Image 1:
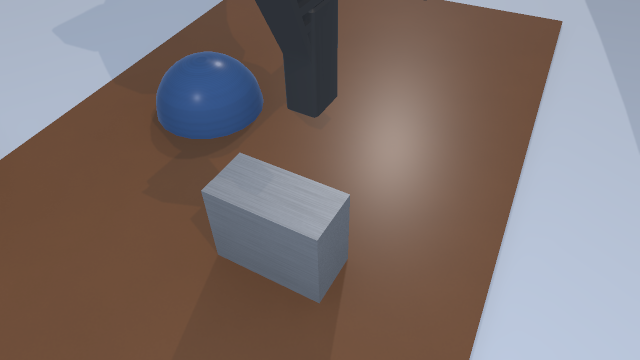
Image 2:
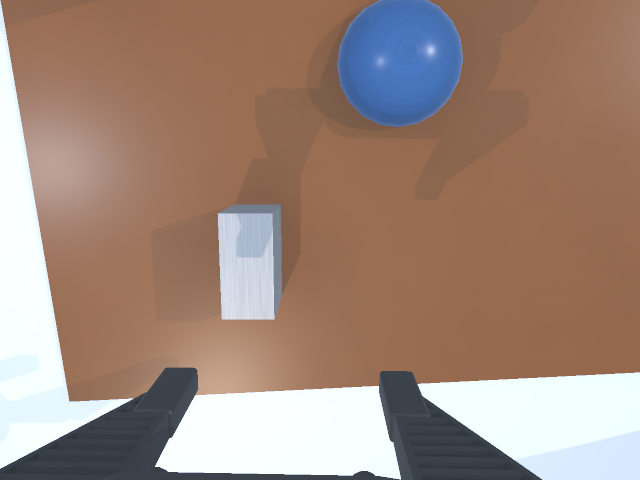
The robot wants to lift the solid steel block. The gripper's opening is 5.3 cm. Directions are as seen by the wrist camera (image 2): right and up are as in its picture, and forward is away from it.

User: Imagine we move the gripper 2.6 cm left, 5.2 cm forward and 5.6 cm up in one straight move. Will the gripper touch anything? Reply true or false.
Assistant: false

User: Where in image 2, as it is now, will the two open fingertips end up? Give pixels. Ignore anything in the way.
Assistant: (167, 203) and (298, 204)

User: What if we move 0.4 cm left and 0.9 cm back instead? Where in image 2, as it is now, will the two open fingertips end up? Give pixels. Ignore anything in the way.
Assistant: (174, 389) and (368, 392)

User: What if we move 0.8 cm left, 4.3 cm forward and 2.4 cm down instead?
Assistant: (207, 408) and (344, 411)
